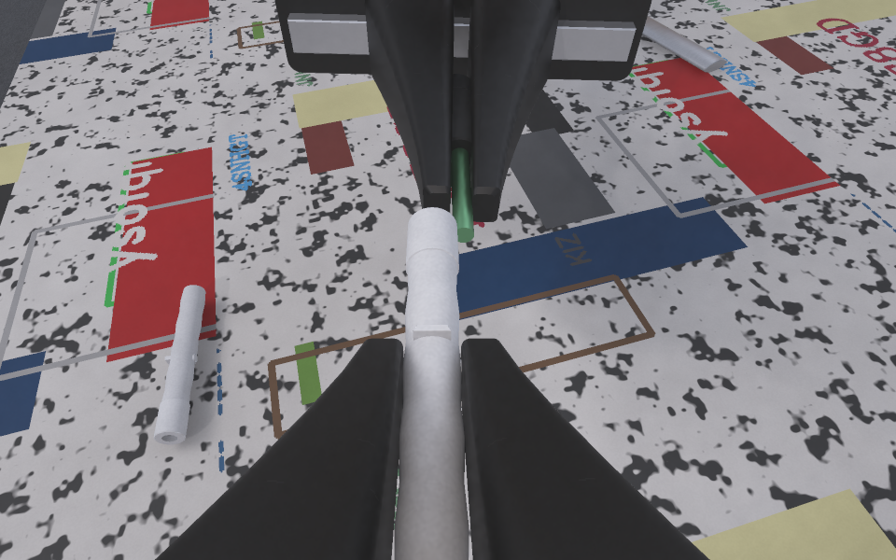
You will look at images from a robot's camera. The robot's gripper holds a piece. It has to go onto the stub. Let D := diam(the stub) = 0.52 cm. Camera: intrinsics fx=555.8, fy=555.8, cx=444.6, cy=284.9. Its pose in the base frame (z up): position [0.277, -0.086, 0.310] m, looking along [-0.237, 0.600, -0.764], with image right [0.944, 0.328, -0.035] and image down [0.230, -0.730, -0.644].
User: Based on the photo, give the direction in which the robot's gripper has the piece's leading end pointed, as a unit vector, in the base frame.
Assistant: [-0.34, 0.93, -0.10]

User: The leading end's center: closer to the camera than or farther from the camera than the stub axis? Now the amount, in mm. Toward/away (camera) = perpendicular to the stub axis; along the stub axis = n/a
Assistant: closer, 7.2 mm

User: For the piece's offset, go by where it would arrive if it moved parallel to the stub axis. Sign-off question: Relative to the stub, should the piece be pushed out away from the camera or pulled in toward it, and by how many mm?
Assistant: Out away from the camera, 7.2 mm

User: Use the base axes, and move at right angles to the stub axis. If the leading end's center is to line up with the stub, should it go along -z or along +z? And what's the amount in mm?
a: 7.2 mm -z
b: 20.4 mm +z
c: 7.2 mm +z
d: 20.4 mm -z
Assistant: a

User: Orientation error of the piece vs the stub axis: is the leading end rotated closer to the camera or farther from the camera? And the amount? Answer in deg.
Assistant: farther, 6 deg

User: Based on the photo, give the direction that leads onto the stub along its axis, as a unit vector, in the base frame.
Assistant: [-0.34, 0.94, 0.00]

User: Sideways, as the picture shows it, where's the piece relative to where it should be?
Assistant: Too far left

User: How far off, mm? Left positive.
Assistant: 7.4 mm

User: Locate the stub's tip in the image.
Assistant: [463, 235]

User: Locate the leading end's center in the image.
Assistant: [432, 226]

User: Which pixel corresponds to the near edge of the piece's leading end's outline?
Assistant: [431, 206]

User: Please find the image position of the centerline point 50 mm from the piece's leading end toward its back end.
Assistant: [432, 412]

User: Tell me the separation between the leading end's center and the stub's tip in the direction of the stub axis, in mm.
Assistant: 4.1 mm

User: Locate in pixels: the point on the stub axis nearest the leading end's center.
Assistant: [464, 247]

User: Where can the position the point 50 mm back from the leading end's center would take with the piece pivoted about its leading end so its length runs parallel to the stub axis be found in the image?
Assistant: [432, 428]

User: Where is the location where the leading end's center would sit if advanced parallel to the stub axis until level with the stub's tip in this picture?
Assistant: [432, 214]
